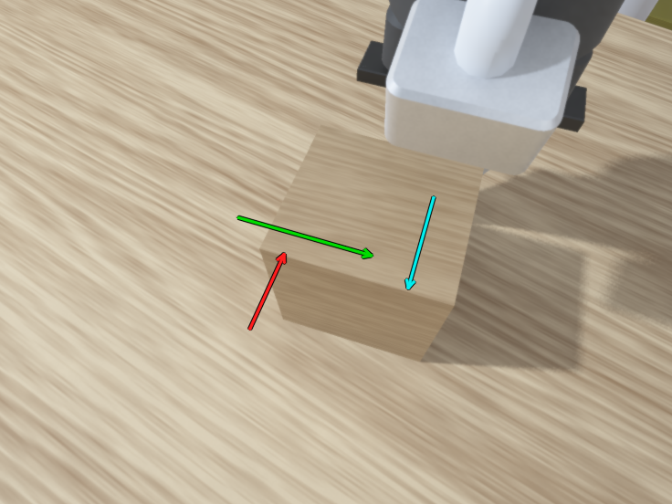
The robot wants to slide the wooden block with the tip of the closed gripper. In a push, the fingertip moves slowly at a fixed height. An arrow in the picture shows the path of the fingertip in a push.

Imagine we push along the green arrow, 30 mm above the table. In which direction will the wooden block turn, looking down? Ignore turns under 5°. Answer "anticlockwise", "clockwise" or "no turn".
no turn

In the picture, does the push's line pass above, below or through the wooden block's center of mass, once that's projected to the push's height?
Through it

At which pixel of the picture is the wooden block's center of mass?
(373, 250)

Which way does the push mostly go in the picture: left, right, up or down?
right

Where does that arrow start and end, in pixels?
From (238, 217) to (371, 255)
